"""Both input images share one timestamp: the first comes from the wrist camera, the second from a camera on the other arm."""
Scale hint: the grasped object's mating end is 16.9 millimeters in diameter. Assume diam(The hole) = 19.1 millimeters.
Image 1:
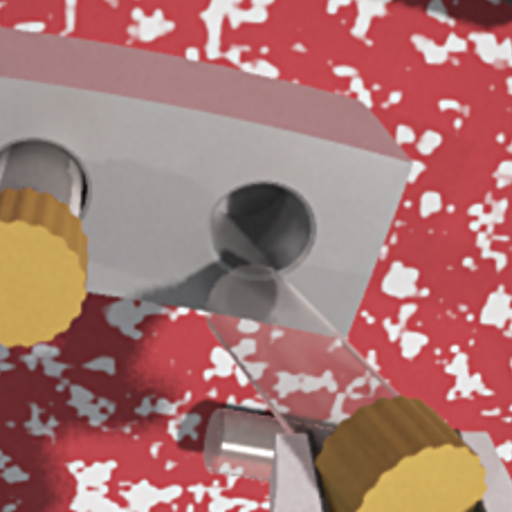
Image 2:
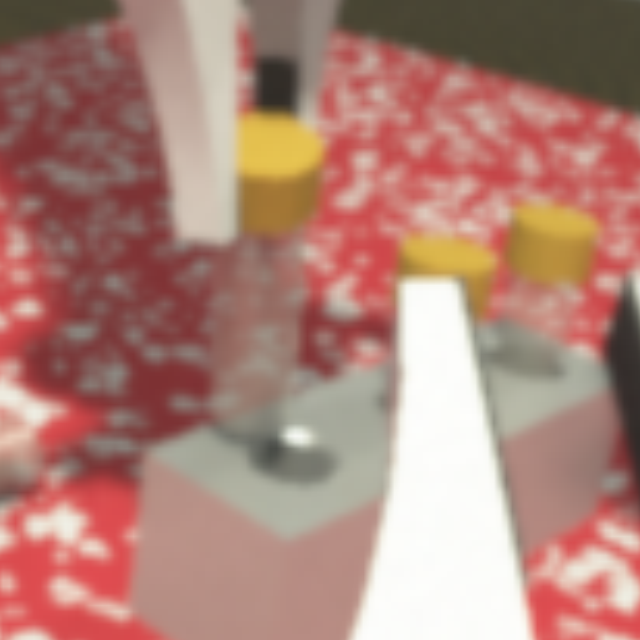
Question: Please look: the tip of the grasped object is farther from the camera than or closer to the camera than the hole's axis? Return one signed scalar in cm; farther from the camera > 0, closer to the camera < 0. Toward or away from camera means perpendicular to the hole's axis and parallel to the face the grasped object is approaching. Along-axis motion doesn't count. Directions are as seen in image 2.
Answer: 0.83
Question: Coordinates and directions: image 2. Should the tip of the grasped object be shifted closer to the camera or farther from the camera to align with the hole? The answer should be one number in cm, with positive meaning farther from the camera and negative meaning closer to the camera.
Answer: -0.83
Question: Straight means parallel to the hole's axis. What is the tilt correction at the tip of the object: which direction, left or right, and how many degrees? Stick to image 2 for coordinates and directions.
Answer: Left, 3°
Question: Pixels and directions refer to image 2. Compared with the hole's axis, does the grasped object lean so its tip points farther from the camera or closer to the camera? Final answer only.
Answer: farther
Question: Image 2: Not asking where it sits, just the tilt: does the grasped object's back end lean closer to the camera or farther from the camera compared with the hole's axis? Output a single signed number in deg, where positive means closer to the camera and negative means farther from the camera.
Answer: 15
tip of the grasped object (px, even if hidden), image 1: [245, 303]
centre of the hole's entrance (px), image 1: [261, 232]
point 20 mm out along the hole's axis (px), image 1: [277, 283]
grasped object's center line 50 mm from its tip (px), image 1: [371, 449]
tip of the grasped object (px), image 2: [250, 412]
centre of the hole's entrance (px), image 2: [293, 458]
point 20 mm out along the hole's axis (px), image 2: [307, 369]
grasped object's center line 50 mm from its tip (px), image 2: [262, 211]
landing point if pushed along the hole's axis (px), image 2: [247, 431]
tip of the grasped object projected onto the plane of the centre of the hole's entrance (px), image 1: [243, 291]
